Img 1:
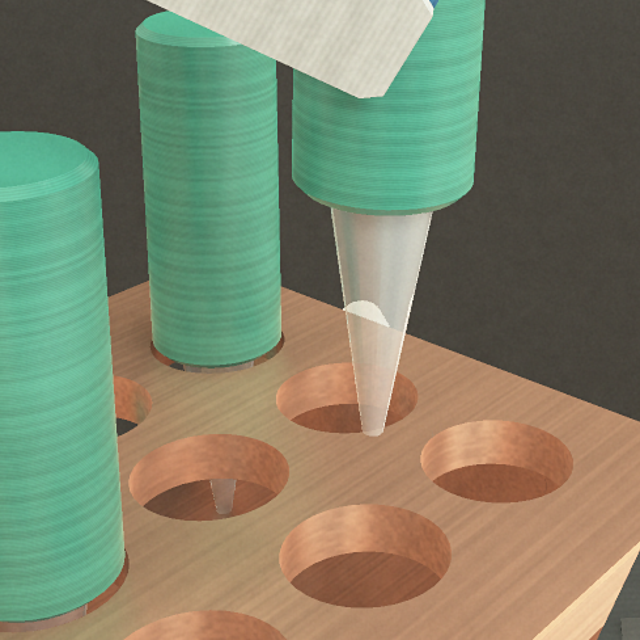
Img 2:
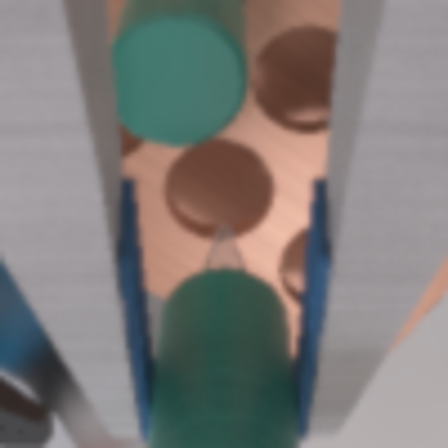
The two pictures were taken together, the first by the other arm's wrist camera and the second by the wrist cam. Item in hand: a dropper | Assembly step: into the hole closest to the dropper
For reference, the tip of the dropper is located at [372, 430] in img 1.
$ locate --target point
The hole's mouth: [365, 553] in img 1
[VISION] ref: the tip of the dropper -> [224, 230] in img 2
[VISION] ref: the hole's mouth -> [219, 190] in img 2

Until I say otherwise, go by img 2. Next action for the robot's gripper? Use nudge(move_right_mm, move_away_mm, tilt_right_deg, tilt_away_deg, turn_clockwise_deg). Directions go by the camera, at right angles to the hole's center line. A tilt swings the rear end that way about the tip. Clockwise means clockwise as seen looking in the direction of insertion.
nudge(-0.9, -0.6, 0, -2, 0)
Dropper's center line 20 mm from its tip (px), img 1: [379, 260]
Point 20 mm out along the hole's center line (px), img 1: [366, 392]
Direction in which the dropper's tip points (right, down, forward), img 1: [-0.06, 0.94, 0.34]
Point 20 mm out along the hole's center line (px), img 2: [218, 240]
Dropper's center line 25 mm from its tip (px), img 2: [224, 309]
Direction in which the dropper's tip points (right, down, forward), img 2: [0.00, -0.57, 0.82]
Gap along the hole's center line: 14.9 mm
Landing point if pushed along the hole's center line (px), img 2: [224, 194]
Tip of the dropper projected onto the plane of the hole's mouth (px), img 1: [372, 548]
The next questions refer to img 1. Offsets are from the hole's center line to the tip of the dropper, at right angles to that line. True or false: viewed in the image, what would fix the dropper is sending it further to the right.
False
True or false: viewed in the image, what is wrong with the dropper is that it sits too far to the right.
True
